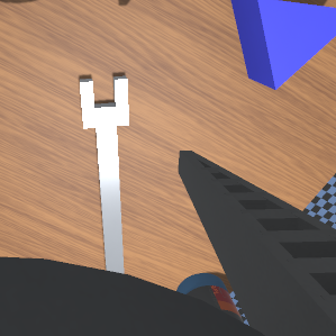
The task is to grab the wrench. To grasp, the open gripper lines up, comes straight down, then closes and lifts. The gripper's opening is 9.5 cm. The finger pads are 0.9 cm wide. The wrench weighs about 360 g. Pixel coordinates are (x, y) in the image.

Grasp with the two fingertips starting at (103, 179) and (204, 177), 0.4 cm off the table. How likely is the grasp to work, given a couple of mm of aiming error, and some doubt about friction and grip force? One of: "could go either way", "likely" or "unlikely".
unlikely
